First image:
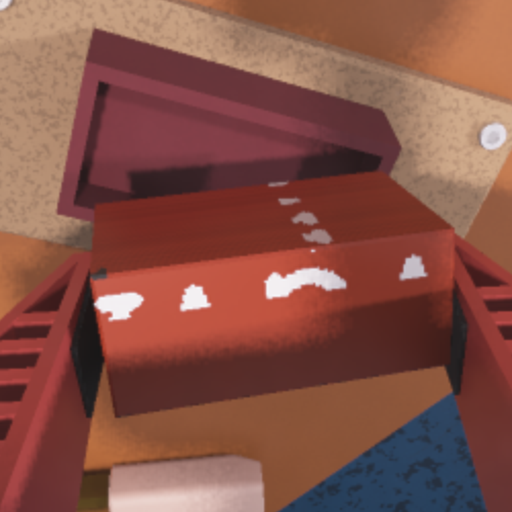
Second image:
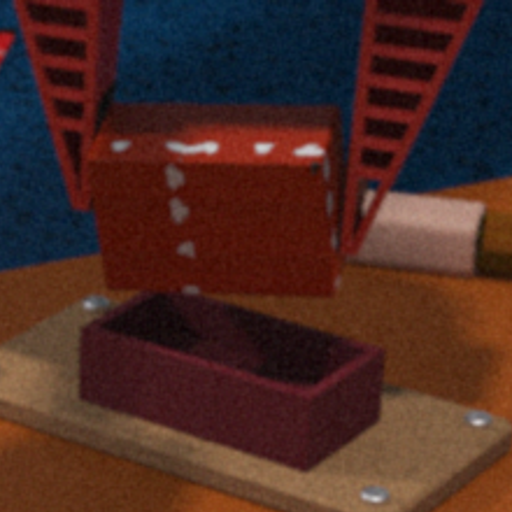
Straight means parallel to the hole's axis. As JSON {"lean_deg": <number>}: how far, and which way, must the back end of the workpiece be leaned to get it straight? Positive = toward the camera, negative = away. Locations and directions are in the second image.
{"lean_deg": -12}

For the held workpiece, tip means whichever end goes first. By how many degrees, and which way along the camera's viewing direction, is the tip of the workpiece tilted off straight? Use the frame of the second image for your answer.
12° away from the camera

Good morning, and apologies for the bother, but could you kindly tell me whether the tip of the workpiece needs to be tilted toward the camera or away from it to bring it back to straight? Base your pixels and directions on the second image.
Toward

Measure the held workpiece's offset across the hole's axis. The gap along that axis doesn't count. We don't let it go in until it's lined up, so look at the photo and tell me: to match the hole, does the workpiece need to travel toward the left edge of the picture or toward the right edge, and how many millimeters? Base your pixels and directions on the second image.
Toward the right edge, 0.9 mm

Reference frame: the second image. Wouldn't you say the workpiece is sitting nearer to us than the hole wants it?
No

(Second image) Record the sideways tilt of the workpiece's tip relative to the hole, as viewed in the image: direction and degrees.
Right, 8°

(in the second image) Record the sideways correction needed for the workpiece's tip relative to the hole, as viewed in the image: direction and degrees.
Left, 8°

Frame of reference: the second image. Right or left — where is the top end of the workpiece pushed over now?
It is pushed over to the left.

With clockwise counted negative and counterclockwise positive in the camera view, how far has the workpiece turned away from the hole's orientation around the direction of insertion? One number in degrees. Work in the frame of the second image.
+20°

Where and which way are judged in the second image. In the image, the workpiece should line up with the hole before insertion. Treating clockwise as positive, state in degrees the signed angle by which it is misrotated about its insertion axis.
-20°
